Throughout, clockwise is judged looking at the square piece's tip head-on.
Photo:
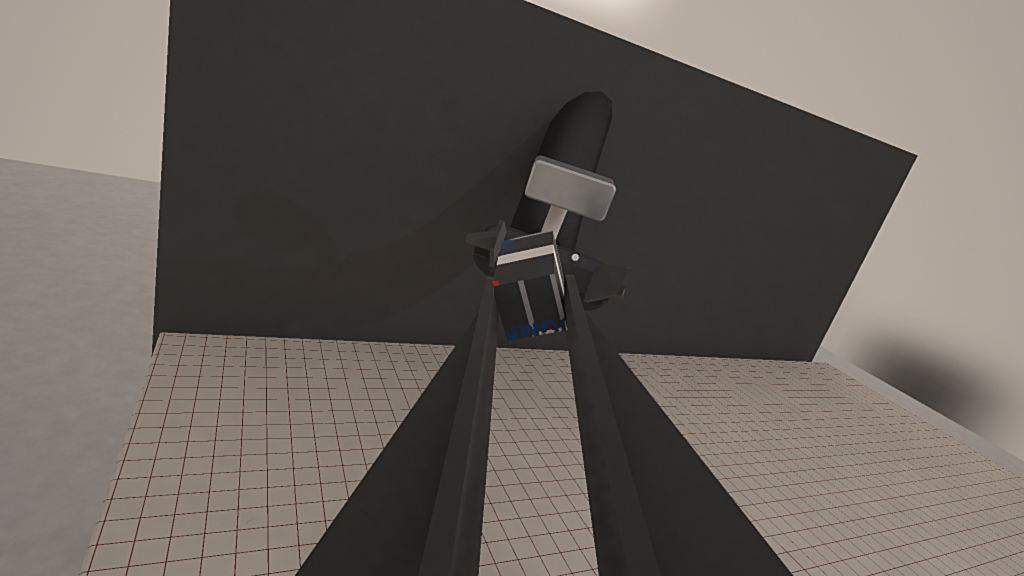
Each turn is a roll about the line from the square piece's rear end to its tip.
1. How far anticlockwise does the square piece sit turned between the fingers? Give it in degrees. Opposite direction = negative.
-12

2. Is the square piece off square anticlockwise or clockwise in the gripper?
Clockwise

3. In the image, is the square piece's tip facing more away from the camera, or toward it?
Away
